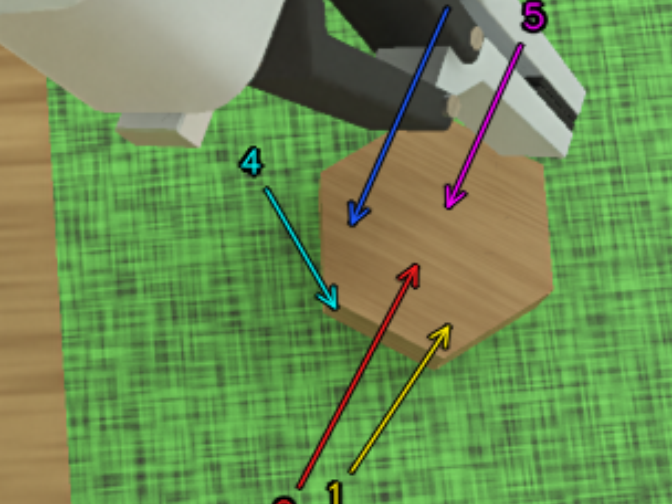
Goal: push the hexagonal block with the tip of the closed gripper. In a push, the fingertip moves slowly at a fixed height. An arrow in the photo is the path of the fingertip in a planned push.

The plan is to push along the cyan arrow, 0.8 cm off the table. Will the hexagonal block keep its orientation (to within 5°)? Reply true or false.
false
